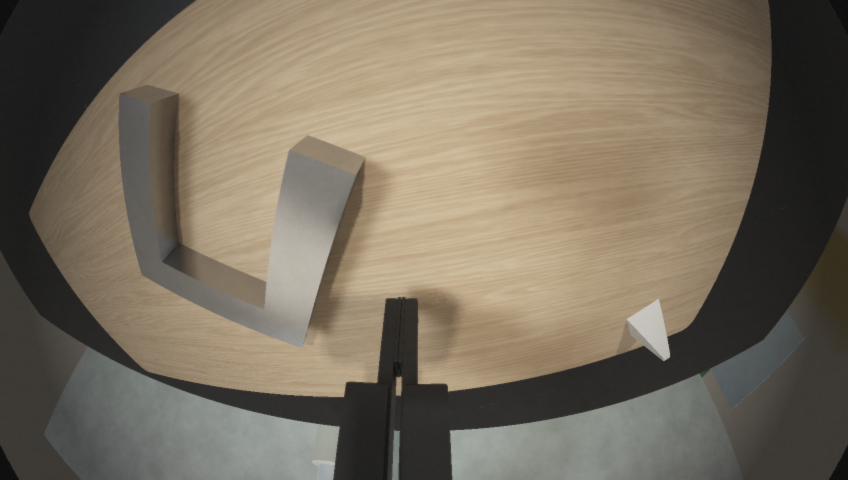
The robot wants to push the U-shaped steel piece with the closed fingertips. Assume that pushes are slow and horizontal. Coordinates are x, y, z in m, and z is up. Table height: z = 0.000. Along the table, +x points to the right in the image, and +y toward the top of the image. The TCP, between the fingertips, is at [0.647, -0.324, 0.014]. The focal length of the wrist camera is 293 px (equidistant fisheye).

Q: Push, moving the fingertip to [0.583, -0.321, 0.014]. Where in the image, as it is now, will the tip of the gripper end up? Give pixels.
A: [278, 298]

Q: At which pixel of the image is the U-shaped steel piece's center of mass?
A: [214, 245]

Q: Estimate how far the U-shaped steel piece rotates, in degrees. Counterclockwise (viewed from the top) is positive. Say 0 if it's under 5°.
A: -8
